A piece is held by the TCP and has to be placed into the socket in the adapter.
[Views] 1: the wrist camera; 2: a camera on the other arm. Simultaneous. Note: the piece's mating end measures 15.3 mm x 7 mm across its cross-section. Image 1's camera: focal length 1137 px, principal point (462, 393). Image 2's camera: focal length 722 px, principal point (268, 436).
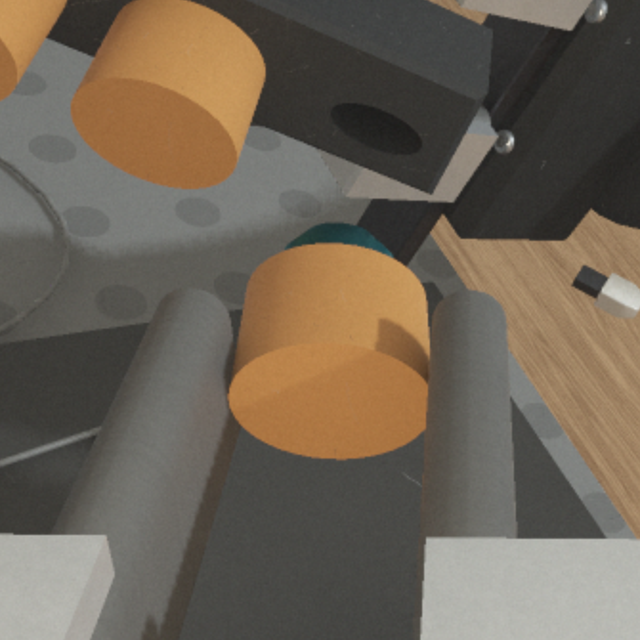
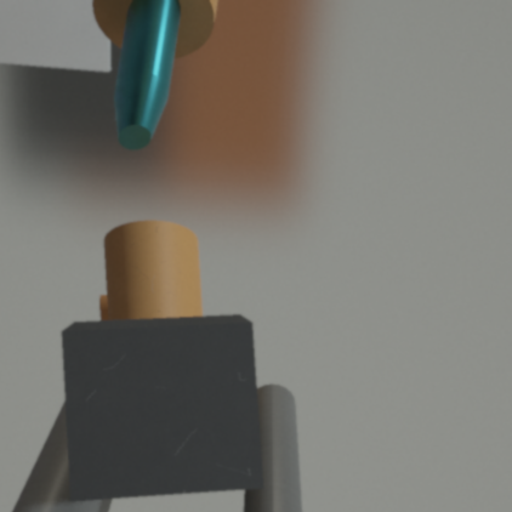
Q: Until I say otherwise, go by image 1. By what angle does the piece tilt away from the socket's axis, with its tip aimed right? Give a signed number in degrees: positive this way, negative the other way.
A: -4
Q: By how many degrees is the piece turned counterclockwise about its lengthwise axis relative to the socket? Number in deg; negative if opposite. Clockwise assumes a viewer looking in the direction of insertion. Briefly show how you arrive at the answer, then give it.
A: Across its tip, its midline runs from (307, 233) to (372, 238)
Matched to the socket, that would run from (309, 225) to (369, 246)
So it's rolled about 17° counterclockwise
Answer: 17
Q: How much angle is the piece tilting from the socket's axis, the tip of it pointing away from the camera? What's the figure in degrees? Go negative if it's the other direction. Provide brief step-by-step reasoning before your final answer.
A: If it were straight, the piece would be seen about 40° from end-on
It's seen about 28° from end-on
Its rear end leans 40 - 28 = 12° towards the camera, so its tip points away from the camera
Answer: 12
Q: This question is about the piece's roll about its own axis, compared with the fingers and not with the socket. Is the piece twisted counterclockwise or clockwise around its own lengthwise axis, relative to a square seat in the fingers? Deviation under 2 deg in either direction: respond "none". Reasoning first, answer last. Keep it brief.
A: Across its tip, its midline runs from (307, 233) to (372, 238)
Square in the fingers, that would run from (308, 237) to (372, 235)
So it's rolled about 8° clockwise
Answer: clockwise
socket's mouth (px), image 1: (376, 129)
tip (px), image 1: (340, 236)
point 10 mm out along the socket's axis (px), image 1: (369, 165)
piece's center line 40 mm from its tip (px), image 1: (332, 401)
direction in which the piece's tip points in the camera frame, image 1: [-0.06, -0.59, 0.80]
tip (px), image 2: (134, 138)
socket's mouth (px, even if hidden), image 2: (146, 337)
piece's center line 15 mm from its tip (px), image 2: (150, 33)
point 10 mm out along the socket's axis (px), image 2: (141, 264)
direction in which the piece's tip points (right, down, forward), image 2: [-0.15, 0.99, -0.02]
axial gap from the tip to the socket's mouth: 28.7 mm
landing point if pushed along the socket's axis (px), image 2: (146, 340)
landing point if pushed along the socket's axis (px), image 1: (363, 124)
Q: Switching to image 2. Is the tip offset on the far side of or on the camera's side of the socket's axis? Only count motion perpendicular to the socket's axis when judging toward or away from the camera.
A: far side
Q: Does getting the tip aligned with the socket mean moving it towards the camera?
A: yes
